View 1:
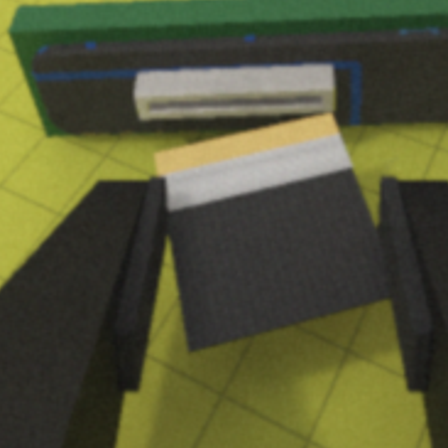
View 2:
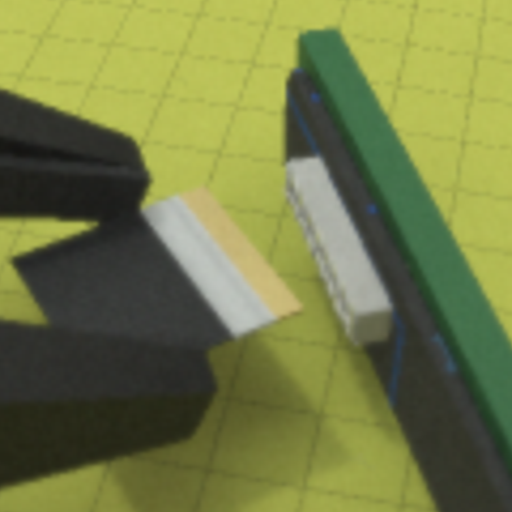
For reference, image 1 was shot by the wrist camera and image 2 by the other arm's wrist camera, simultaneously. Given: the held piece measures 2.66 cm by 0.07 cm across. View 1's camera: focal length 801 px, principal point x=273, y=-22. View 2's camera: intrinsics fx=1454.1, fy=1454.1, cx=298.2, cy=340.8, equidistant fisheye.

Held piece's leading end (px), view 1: x=244, y=134
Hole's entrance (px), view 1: x=235, y=104
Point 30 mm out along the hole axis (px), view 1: x=227, y=279
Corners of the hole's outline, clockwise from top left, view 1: x=147, y=103, x=322, y=96, x=322, y=105, x=149, y=112
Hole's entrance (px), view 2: x=317, y=249
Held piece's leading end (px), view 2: x=251, y=246
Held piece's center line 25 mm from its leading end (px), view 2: x=80, y=312
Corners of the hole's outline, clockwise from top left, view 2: x=288, y=180, x=349, y=314, x=348, y=325, x=288, y=191
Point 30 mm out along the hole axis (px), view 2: x=101, y=286
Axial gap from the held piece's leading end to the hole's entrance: 10 mm
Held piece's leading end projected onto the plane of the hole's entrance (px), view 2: x=324, y=234
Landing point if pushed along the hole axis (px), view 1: x=246, y=83
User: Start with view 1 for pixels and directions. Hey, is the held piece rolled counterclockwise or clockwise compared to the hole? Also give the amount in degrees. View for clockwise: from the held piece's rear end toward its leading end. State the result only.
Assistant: Clockwise, 1°
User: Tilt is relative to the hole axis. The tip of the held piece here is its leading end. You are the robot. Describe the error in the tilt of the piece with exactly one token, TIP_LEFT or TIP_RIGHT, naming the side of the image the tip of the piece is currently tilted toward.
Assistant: TIP_LEFT
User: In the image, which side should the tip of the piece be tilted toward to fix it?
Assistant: Right
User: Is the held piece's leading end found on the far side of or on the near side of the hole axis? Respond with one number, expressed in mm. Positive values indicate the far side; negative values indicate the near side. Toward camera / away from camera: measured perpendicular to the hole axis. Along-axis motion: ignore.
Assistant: -5
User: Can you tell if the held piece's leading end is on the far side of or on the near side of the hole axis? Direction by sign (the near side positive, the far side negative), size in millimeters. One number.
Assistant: 5
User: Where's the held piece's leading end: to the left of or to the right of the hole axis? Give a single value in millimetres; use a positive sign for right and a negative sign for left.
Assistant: 2
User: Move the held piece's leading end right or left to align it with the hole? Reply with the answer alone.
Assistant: Left
